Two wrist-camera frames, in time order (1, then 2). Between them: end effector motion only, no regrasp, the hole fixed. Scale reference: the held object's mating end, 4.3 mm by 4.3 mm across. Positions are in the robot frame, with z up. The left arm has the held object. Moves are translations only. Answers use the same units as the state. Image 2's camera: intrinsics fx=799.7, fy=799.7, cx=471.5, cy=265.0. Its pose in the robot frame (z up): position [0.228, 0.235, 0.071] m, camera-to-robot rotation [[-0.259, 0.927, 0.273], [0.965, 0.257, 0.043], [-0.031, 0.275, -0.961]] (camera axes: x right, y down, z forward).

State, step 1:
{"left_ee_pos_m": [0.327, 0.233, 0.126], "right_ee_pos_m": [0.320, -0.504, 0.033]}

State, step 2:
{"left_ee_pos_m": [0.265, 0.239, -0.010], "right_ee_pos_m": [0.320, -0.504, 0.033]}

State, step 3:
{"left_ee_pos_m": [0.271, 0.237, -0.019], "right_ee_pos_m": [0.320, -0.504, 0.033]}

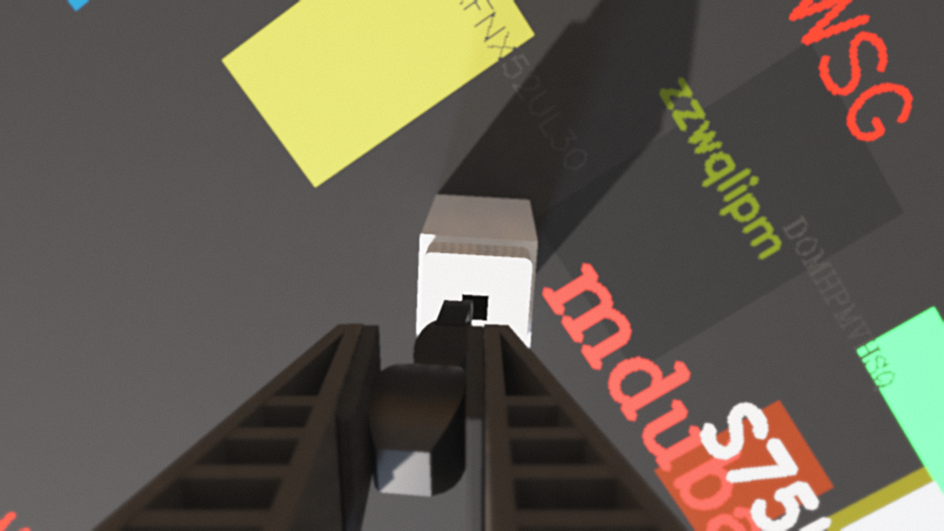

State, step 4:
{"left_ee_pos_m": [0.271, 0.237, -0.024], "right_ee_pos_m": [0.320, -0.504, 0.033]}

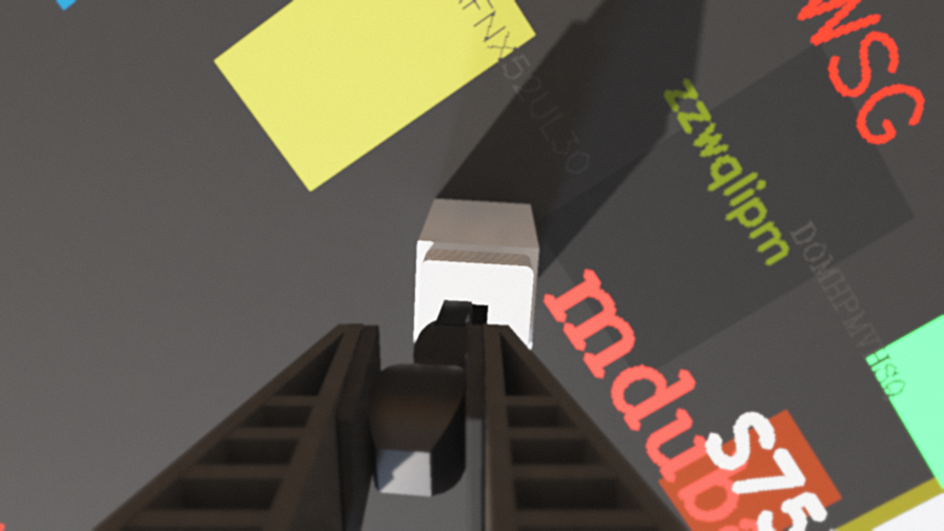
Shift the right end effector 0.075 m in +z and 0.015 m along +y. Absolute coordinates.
[0.320, -0.489, 0.108]
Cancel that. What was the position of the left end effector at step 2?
[0.265, 0.239, -0.010]
